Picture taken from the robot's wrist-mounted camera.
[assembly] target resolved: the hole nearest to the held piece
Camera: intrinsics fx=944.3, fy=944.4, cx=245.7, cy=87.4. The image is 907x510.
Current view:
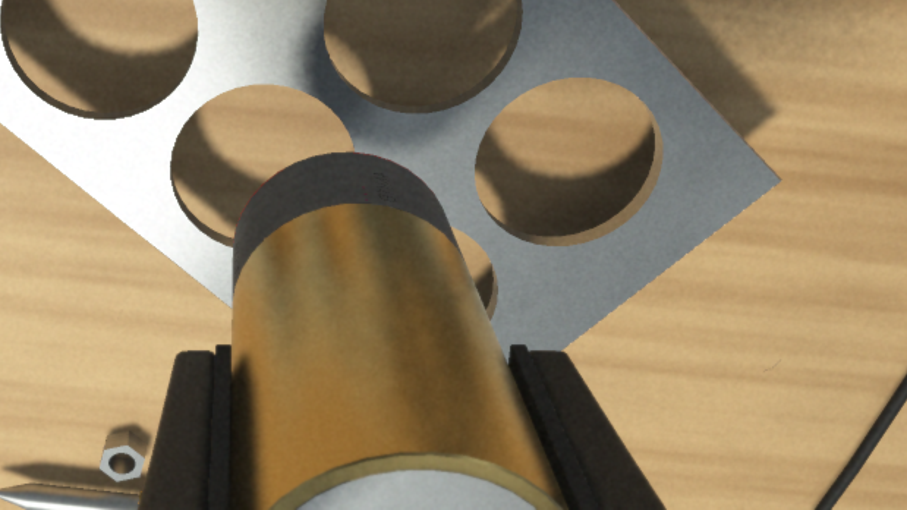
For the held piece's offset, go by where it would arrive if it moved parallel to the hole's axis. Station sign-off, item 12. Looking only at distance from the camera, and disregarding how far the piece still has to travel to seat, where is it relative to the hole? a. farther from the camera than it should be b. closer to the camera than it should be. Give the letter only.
b
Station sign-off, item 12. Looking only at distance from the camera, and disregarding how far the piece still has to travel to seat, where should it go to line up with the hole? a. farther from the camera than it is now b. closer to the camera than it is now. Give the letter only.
a
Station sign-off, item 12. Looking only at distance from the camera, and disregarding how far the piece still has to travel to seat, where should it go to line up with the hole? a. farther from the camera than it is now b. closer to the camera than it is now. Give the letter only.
a
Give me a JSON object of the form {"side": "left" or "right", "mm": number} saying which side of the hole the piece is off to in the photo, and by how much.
{"side": "right", "mm": 11.6}
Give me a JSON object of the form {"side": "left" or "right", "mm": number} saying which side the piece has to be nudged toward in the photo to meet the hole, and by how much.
{"side": "left", "mm": 11.6}
